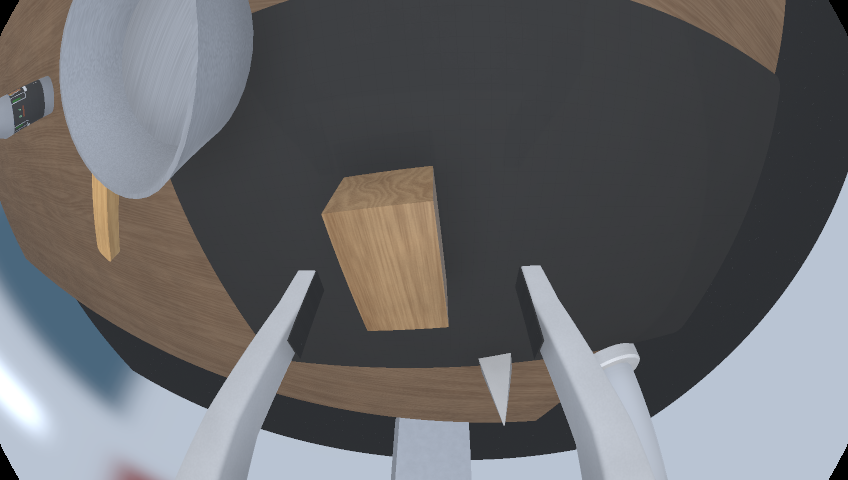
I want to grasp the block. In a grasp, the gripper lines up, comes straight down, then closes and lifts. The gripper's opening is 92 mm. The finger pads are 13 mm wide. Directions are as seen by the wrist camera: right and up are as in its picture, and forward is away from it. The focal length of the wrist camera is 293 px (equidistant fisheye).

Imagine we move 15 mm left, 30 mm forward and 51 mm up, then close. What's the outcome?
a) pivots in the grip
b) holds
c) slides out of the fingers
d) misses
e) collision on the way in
b
